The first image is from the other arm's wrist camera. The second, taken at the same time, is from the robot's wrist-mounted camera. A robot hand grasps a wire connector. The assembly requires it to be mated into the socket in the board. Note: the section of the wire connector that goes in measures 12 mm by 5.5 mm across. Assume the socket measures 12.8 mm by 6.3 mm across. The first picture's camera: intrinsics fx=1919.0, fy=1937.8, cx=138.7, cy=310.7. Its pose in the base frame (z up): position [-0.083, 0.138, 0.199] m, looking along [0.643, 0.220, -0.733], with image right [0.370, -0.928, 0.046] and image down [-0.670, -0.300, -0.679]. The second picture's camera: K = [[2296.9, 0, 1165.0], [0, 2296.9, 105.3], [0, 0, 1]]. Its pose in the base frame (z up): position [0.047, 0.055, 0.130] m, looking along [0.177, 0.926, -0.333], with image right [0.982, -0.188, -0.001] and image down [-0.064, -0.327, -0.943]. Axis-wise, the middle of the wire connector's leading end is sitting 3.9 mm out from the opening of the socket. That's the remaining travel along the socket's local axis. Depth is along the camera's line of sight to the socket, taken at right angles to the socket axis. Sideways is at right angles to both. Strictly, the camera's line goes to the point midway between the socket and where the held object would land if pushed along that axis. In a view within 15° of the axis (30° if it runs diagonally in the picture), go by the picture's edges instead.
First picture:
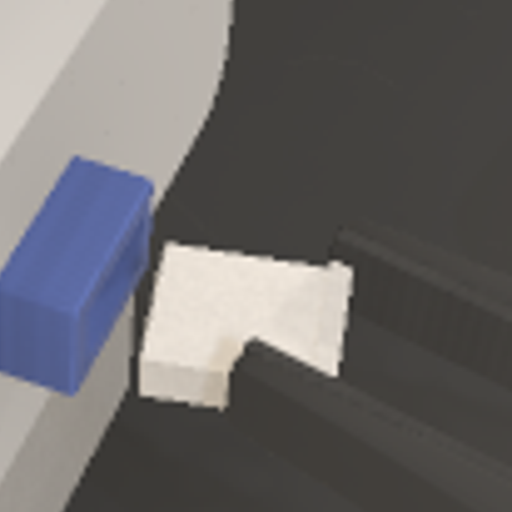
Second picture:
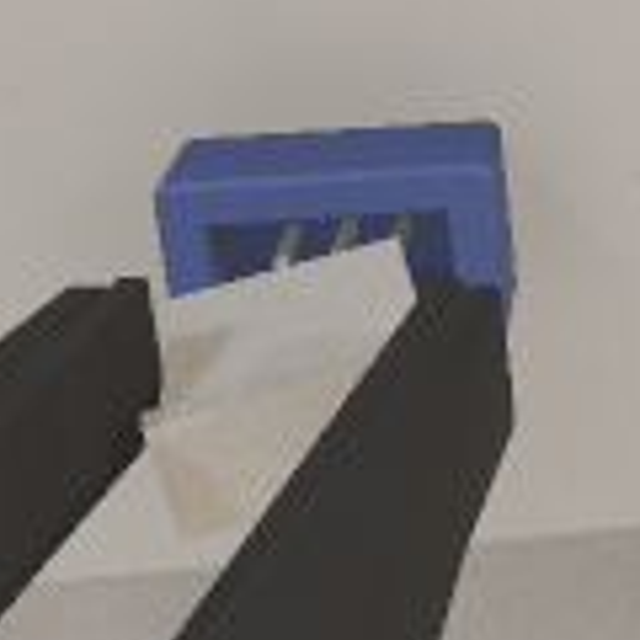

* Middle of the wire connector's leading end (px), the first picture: (150, 318)
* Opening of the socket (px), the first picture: (115, 287)
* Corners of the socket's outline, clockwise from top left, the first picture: (144, 213), (140, 264), (85, 363), (87, 313)
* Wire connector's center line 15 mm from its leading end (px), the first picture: (325, 345)
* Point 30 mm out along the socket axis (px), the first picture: (451, 397)
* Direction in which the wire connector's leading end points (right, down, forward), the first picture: [-0.98, -0.15, 0.10]
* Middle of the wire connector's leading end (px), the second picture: (296, 312)
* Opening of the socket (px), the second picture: (333, 269)
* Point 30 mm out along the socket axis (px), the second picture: (230, 544)
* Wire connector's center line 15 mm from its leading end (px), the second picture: (310, 429)
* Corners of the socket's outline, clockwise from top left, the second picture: (203, 225), (447, 208), (459, 312), (219, 331)
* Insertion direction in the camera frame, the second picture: [-0.19, -0.33, 0.93]
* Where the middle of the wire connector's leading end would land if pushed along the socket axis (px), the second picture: (308, 283)
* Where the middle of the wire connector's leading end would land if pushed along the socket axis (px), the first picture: (108, 304)
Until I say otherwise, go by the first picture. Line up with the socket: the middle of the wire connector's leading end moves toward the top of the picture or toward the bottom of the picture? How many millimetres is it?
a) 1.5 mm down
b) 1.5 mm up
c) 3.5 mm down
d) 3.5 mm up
b
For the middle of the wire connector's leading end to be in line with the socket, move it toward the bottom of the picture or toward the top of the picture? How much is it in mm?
Up, 1.5 mm
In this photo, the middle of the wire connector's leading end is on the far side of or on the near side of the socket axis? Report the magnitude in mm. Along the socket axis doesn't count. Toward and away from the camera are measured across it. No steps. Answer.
Near side, 0.4 mm
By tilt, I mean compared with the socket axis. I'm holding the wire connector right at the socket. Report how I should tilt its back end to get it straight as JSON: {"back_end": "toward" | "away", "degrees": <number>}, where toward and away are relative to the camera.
{"back_end": "toward", "degrees": 7}
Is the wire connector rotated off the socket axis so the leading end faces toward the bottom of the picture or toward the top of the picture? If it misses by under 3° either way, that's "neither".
Down
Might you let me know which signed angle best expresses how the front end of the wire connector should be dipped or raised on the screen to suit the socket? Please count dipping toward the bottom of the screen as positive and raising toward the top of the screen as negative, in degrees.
-9°
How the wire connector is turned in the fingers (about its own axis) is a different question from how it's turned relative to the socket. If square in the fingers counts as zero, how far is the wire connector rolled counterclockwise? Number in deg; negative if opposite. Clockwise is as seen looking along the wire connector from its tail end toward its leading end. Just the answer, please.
9
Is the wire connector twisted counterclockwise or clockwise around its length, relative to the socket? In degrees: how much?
Counterclockwise, 9°
